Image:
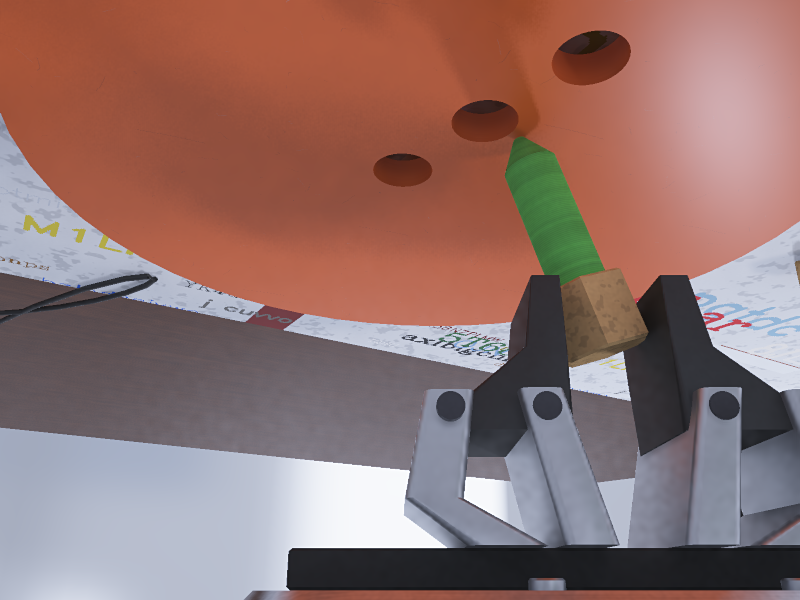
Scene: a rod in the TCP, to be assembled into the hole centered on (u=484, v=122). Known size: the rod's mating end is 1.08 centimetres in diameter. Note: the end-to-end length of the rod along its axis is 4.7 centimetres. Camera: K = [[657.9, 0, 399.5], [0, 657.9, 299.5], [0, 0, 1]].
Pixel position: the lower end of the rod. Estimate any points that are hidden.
(518, 139)
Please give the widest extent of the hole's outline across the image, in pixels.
67 px
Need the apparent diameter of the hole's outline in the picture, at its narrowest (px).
42 px
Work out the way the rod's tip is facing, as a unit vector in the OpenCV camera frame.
[-0.30, -0.91, 0.29]
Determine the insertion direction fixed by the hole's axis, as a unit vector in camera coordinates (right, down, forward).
[0.02, -0.92, 0.38]
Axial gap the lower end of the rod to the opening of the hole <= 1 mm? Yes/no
yes
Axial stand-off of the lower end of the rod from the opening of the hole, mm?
0.5 mm
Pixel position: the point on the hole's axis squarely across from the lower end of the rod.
(484, 124)
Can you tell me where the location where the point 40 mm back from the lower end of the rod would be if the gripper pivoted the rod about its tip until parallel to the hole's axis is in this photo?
(529, 321)
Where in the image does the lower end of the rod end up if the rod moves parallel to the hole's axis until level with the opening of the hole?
(518, 137)
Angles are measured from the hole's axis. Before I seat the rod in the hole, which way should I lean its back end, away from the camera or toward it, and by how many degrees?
Toward the camera, by 8 degrees.
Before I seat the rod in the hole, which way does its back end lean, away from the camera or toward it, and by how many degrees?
Away from the camera, by 8 degrees.
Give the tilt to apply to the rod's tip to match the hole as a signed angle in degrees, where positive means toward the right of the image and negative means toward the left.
+17°
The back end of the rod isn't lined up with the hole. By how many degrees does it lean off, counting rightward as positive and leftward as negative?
+17°
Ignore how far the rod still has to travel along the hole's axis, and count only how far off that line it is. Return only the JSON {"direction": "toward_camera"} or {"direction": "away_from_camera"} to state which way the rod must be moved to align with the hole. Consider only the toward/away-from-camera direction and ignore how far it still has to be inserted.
{"direction": "toward_camera"}
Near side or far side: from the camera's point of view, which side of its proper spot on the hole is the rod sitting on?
Far side
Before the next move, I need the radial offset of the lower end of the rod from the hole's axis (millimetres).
9.0 mm
